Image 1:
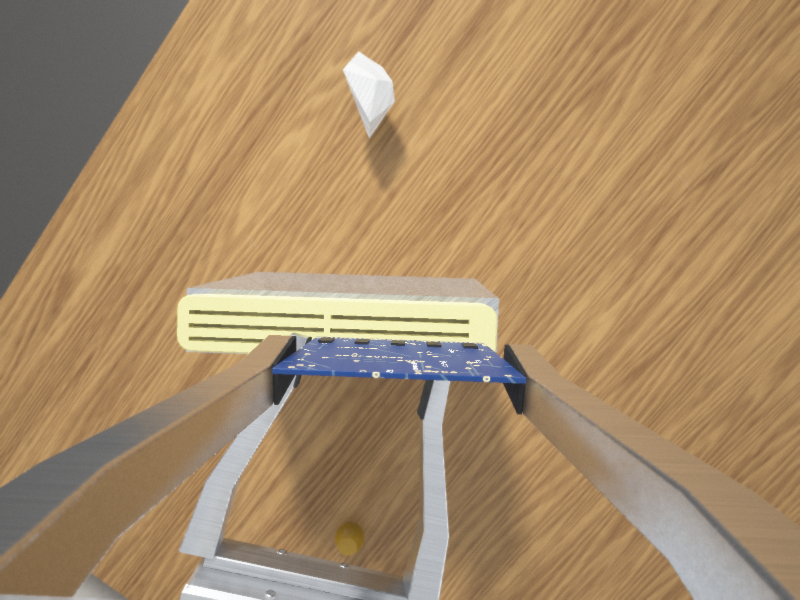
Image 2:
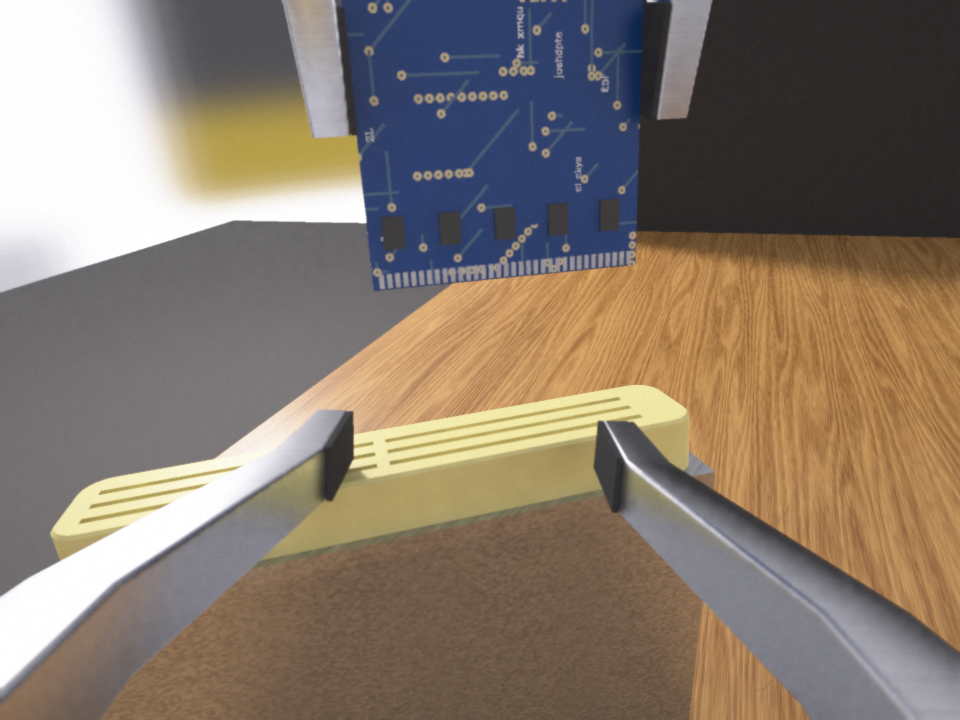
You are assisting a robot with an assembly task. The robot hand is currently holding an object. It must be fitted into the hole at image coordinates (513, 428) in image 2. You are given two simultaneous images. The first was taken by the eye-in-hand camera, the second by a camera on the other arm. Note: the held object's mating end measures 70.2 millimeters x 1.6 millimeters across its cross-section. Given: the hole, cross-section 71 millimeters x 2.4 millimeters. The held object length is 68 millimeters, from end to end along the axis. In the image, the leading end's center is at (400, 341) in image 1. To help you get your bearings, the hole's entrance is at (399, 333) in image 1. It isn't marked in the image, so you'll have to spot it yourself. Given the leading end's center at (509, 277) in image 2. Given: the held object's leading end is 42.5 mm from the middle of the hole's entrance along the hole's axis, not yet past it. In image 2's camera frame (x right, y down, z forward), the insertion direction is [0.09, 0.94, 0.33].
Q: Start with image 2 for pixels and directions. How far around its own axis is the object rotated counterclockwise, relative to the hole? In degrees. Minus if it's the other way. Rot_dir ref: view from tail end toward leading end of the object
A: 0
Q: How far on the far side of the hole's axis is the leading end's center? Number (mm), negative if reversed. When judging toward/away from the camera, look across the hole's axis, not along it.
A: +1.8
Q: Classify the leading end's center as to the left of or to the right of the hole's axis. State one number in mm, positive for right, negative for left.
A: +2.0
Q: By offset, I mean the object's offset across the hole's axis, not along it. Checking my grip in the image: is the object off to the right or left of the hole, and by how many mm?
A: Right, 2.0 mm
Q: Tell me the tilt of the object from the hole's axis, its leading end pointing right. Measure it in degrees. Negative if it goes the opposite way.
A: -2
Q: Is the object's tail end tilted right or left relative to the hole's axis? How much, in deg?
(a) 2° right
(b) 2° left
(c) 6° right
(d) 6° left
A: a
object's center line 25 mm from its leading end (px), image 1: (400, 350)
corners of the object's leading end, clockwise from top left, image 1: (320, 336), (480, 342), (480, 346), (320, 340)
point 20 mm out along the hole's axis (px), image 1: (397, 337)
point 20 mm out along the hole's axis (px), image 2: (508, 361)
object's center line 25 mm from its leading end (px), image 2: (505, 177)
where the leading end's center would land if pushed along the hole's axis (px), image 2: (520, 425)
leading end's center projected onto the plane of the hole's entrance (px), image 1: (403, 330)
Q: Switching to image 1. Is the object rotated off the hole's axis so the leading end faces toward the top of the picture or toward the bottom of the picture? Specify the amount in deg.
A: up, 1°
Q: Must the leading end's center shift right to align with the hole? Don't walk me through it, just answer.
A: no
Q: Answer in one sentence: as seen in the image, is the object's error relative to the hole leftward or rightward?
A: Its error is rightward.
